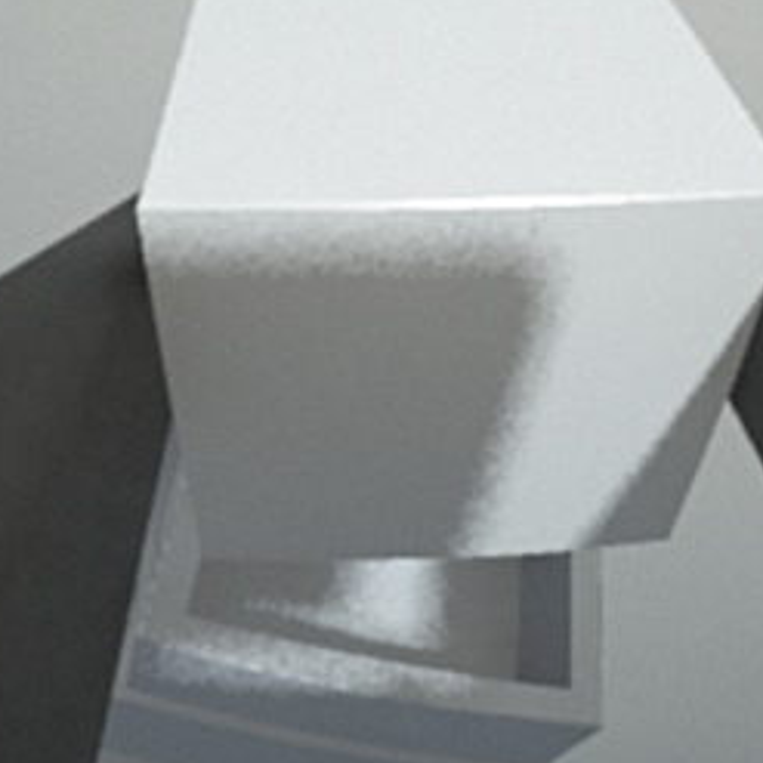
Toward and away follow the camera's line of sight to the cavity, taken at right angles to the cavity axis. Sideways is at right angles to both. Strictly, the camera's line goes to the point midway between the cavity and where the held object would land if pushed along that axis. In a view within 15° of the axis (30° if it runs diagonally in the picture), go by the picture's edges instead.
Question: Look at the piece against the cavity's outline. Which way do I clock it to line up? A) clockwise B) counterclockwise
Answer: A
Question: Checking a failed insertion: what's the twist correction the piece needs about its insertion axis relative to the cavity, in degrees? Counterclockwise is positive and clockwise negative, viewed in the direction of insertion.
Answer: -8°
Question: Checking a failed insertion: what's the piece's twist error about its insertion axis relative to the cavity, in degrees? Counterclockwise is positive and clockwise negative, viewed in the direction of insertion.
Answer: 8°
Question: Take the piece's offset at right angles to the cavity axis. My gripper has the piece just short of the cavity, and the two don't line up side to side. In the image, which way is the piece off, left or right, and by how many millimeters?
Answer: Left, 4.8 mm
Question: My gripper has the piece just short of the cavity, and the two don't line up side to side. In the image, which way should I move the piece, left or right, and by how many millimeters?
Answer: Right, 4.8 mm
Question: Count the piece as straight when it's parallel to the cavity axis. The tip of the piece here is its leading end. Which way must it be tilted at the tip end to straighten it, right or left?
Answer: left
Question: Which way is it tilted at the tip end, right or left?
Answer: right
